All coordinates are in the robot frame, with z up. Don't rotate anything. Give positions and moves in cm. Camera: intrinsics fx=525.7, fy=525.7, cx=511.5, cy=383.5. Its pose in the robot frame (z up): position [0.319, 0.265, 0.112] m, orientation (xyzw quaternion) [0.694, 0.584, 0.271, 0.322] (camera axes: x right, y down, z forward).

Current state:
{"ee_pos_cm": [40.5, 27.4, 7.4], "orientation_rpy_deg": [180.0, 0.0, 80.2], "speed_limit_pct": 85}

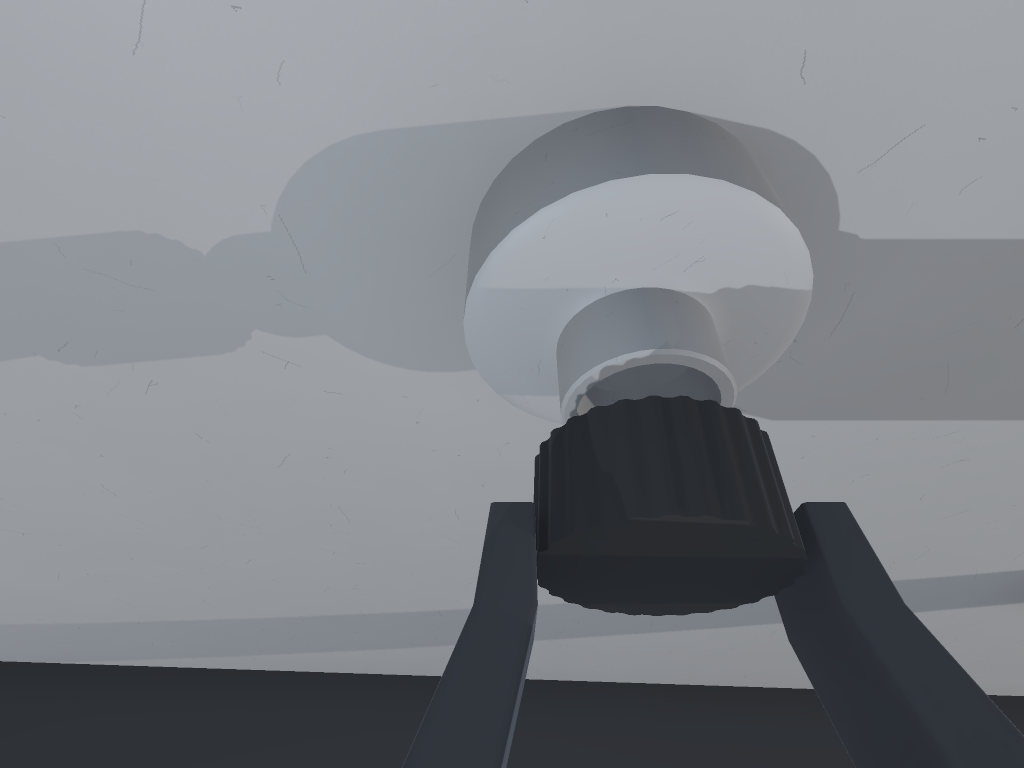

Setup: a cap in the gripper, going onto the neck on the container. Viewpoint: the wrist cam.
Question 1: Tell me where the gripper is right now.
[40.5, 27.4, 7.4]

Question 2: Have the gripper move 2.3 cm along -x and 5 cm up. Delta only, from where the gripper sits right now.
[-2.3, 0.0, 5.0]

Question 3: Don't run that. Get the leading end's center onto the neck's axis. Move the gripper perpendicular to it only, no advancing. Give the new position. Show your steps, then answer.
Now at [40.5, 27.4, 7.4]
Move by [0.0, 0.2, 0.0]
x: 40.5 + 0.0 = 40.5
y: 27.4 + 0.2 = 27.6
z: 7.4 + 0.0 = 7.4
Final answer: [40.5, 27.6, 7.4]
